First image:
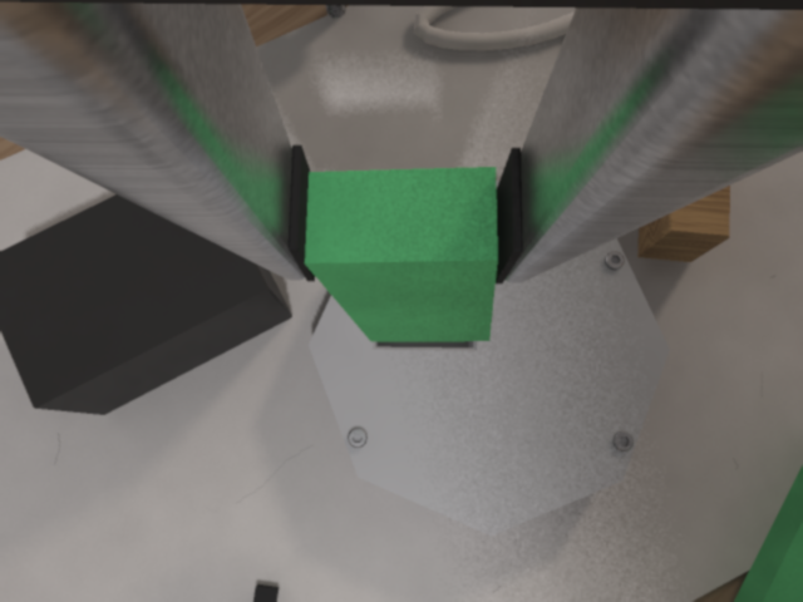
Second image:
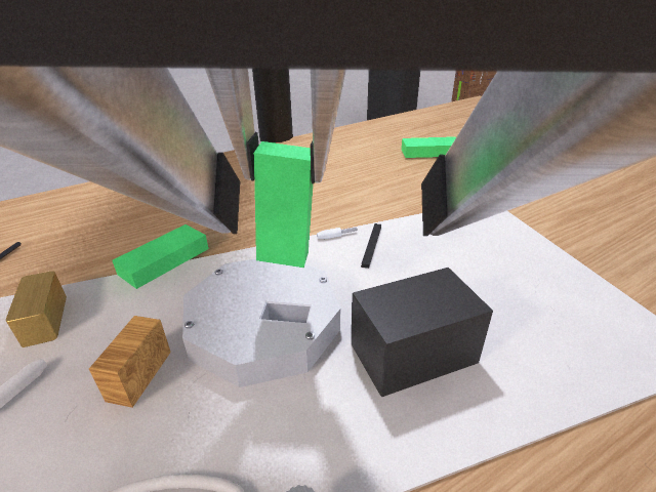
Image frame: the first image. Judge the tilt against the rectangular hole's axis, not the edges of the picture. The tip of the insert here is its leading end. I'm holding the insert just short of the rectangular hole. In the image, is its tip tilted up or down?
Down
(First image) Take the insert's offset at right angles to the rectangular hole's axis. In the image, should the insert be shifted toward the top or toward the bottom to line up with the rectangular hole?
Toward the top
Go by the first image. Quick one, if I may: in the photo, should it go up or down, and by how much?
Up, 5 mm
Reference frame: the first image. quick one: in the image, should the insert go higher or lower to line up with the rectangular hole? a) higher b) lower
a
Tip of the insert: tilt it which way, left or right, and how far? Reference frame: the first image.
6° to the left
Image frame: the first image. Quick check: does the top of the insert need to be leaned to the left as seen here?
No.
